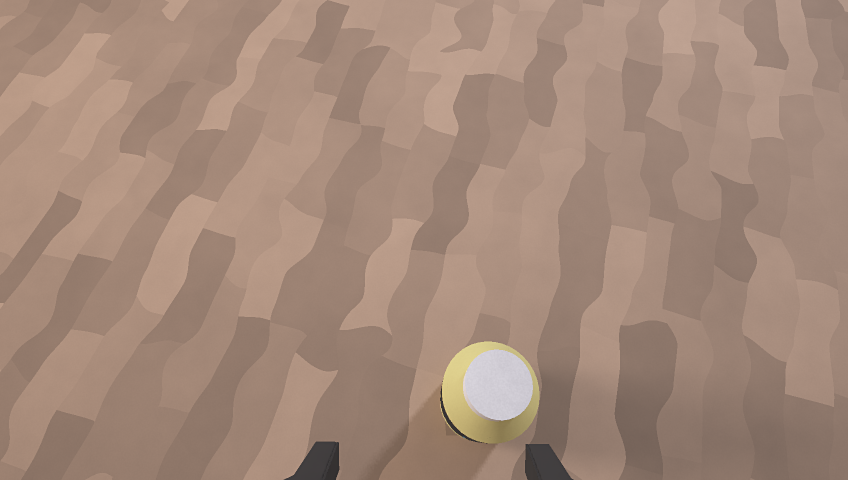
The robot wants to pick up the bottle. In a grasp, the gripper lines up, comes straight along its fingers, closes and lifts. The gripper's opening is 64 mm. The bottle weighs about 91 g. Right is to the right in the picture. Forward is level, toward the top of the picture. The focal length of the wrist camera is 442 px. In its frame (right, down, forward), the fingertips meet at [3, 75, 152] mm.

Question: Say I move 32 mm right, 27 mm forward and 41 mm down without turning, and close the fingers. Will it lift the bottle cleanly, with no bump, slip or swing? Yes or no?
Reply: Yes
